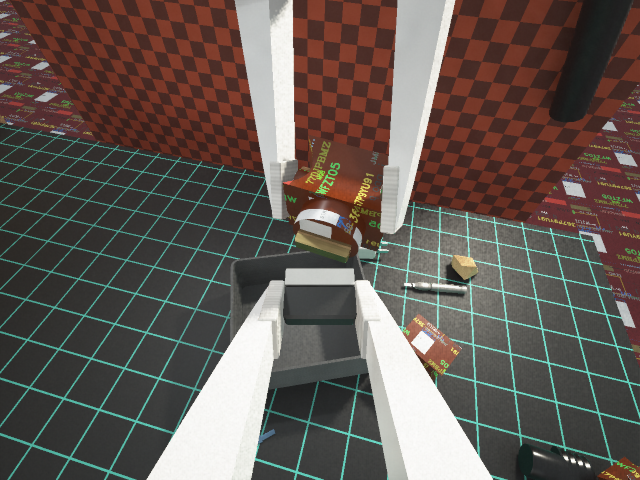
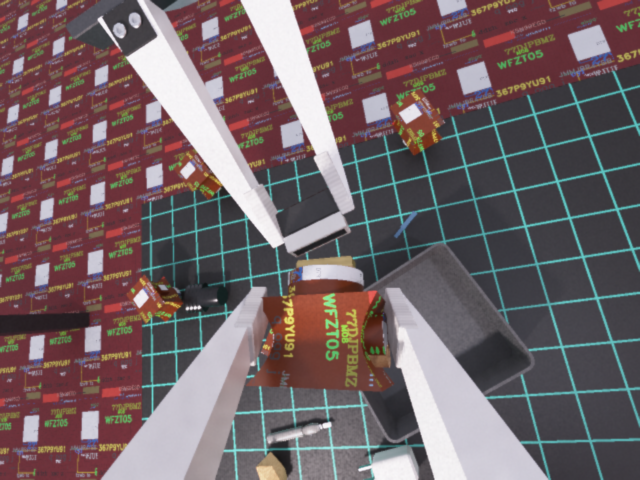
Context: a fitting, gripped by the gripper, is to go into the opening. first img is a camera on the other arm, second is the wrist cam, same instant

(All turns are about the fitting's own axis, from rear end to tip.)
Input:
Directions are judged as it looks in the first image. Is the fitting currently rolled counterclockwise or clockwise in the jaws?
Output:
Clockwise
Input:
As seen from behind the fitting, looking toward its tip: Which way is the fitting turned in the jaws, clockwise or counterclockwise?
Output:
Counterclockwise
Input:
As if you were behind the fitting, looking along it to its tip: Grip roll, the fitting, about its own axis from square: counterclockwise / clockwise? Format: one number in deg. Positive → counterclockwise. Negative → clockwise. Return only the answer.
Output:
18
